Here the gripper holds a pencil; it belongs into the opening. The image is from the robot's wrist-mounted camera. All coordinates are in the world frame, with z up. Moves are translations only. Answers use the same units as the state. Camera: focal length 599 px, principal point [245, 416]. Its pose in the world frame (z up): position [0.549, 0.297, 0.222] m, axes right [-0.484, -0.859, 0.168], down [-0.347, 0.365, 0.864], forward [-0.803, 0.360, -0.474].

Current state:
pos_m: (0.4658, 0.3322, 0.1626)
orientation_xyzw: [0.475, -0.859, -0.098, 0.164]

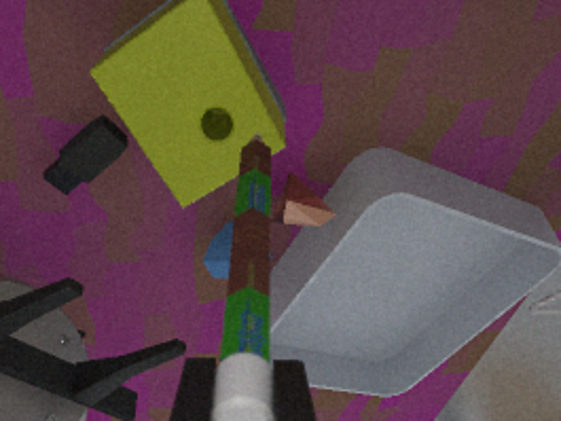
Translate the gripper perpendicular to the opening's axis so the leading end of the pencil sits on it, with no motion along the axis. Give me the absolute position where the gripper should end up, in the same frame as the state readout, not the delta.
(0.4720, 0.3441, 0.1602)
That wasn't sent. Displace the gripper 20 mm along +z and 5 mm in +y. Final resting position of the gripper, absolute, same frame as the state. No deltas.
(0.4658, 0.3372, 0.1826)
